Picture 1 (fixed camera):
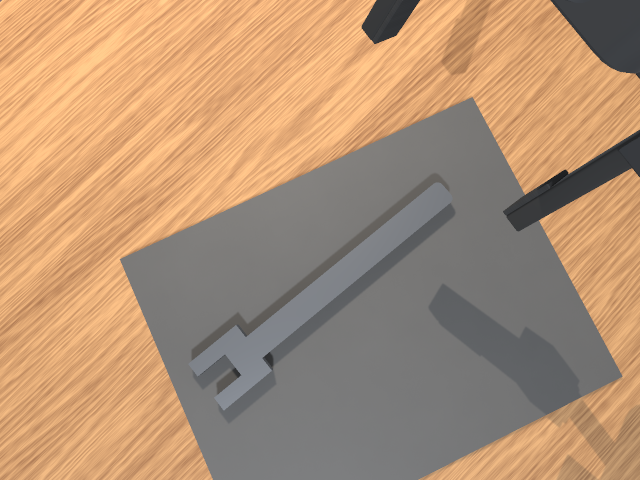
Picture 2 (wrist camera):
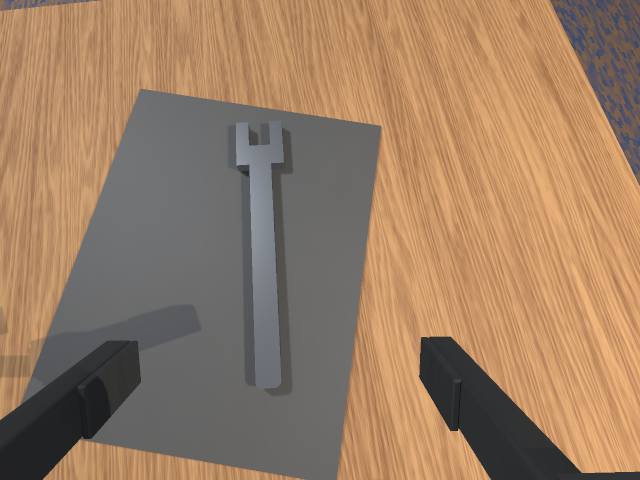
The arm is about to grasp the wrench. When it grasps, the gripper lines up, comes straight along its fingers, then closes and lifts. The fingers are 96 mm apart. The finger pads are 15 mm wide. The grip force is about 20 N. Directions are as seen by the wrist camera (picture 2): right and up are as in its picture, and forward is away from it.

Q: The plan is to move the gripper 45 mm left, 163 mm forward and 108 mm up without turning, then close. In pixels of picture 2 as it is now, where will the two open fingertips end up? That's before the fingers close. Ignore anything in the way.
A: (190, 158) and (308, 158)

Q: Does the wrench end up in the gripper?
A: No

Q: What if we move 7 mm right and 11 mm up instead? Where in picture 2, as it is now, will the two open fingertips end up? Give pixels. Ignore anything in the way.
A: (162, 328) and (440, 325)

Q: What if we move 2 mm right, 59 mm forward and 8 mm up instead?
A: (205, 304) and (390, 302)
